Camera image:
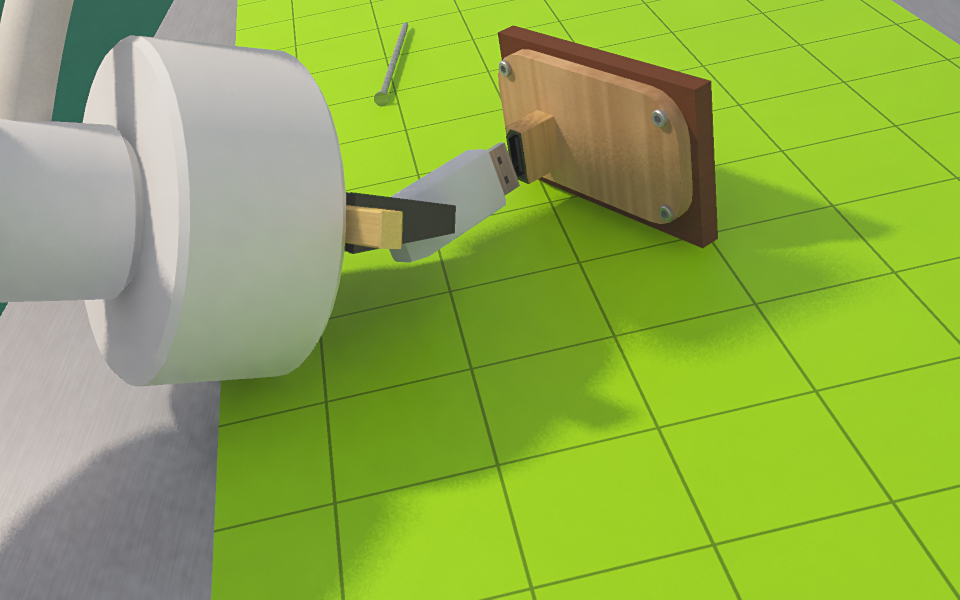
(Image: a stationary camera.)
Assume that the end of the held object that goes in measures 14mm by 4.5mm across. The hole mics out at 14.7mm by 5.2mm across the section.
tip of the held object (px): (507, 164)
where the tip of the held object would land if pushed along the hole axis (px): (516, 159)
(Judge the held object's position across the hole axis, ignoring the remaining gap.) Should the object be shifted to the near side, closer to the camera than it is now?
Yes
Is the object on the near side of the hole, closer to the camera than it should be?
No
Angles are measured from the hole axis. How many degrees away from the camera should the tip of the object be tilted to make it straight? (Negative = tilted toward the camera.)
-6°
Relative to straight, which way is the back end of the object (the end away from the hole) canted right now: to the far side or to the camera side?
Camera side
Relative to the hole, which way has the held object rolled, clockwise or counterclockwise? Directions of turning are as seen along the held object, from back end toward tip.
counterclockwise
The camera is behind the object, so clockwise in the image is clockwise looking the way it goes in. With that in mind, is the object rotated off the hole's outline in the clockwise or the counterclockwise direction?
It's rotated off in the counterclockwise direction.
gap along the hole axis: 3 mm
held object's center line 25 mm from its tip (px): (449, 201)
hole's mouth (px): (516, 155)
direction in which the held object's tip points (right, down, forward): [0.68, -0.49, 0.54]
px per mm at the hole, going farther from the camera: 1.8
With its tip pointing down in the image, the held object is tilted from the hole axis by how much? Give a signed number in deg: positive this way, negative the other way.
-4
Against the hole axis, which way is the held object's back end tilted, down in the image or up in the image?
down
